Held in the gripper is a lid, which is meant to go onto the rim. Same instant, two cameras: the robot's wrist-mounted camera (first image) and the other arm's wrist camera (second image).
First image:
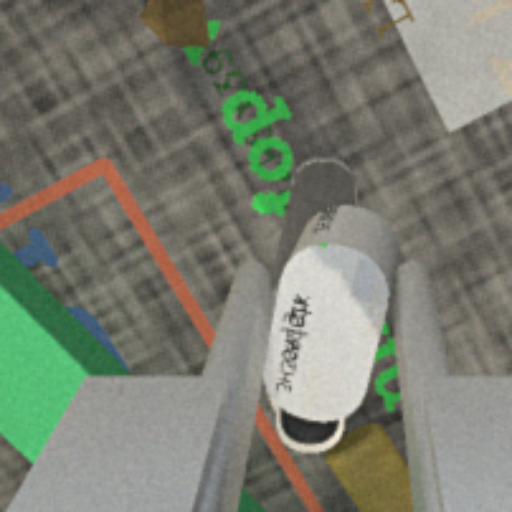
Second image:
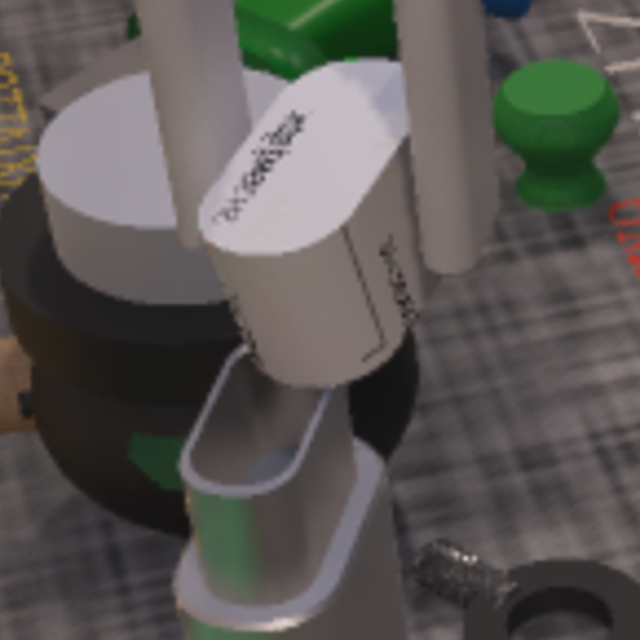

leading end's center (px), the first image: (340, 290)
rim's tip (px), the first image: (309, 386)
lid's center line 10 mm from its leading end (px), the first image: (331, 316)
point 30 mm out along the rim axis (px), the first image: (301, 471)
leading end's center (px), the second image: (361, 288)
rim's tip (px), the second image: (262, 412)
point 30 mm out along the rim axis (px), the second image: (215, 142)
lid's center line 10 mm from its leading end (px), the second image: (333, 209)
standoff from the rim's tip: 2.3 mm
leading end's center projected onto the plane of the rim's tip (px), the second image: (364, 307)
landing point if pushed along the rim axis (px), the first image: (341, 285)

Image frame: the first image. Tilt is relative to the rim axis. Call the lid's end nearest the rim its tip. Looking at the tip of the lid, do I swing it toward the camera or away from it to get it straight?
Away

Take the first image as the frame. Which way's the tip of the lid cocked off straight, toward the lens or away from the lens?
Toward

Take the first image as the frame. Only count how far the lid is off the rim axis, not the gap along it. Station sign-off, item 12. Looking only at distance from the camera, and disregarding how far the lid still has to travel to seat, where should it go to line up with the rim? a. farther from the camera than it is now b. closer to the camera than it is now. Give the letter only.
a

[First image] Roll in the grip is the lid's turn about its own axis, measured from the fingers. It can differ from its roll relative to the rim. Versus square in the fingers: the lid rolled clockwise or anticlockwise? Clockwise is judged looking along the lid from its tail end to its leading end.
clockwise

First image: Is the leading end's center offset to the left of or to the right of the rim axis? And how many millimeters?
4.2 mm right

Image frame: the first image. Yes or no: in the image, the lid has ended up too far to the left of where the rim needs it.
No

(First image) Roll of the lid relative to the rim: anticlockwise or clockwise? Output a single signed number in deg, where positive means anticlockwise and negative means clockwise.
-12

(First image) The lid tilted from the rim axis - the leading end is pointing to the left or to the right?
right

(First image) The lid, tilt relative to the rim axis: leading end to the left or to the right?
right
